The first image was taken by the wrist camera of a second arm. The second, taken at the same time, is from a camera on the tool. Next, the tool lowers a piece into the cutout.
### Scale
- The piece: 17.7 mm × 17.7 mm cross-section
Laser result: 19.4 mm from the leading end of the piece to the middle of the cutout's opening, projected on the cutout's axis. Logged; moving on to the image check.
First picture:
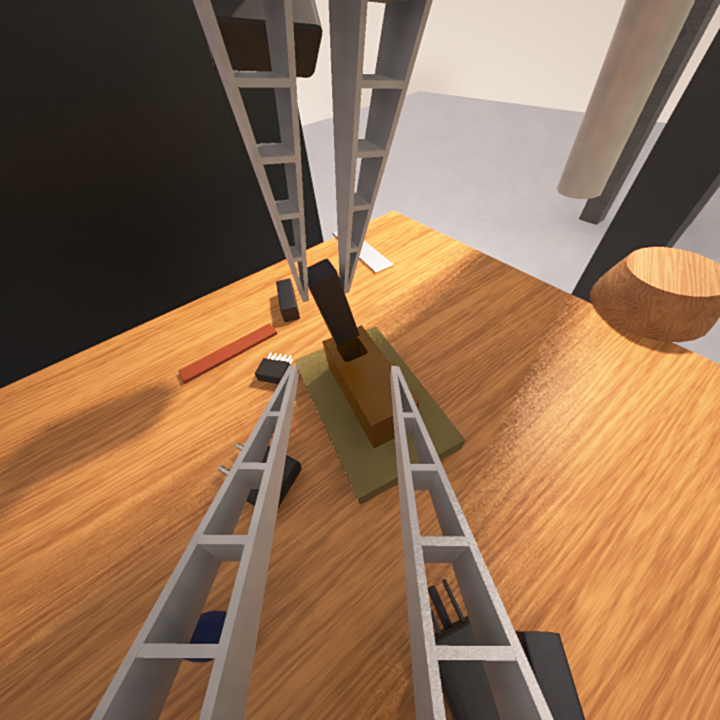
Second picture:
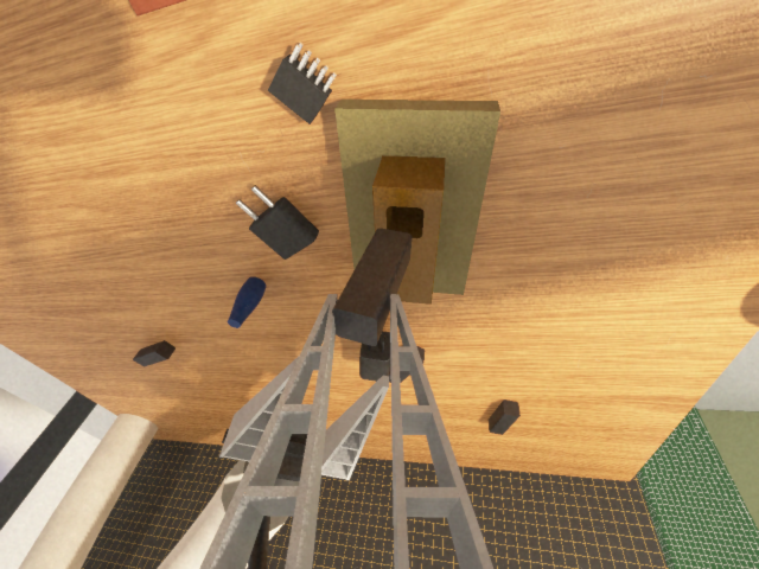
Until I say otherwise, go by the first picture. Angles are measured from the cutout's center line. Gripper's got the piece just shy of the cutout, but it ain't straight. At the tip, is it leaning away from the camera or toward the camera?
Away

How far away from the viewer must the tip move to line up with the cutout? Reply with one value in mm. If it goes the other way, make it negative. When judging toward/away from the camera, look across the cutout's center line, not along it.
1.0

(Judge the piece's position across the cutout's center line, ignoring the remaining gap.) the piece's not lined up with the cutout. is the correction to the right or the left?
to the right

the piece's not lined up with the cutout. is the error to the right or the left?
to the left

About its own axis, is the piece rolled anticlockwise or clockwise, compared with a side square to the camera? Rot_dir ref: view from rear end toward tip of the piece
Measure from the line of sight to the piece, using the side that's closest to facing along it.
anticlockwise
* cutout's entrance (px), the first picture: [351, 349]
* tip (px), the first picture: [344, 333]
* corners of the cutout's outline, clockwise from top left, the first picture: [334, 346], [357, 336], [369, 352], [345, 363]
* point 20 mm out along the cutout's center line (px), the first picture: [348, 330]
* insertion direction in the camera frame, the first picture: [0.09, 0.64, 0.76]
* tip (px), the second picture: [393, 245]
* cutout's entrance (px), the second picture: [404, 222]
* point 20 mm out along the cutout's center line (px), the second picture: [400, 246]
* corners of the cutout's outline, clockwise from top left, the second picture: [386, 205], [424, 208], [422, 238], [386, 236]
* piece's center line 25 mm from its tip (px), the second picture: [377, 279]
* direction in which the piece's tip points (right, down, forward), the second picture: [0.30, -0.67, 0.68]
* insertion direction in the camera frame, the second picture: [0.15, -0.71, 0.69]
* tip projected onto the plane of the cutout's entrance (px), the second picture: [398, 222]
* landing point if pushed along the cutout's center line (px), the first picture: [347, 351]

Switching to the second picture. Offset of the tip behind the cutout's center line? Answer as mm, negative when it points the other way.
0.4
